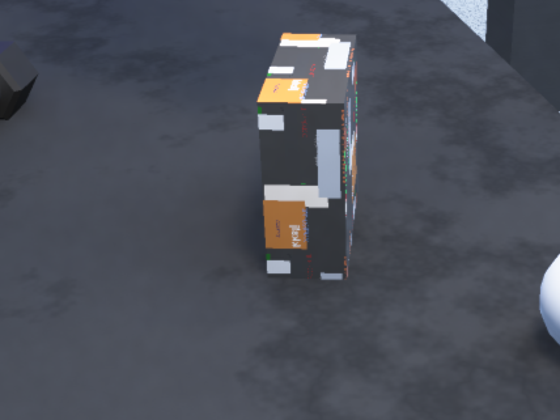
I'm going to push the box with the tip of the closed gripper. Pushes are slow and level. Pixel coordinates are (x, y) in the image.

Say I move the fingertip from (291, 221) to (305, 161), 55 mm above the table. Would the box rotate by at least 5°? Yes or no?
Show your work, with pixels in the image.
In the image, it goes mostly up.
The center of mass is at (313, 151). Projected to the push's height, it's at (312, 128).
The push's line passes through the center of mass.
Pushing up, through the center of mass, slides it with almost no turn.
Answer: No
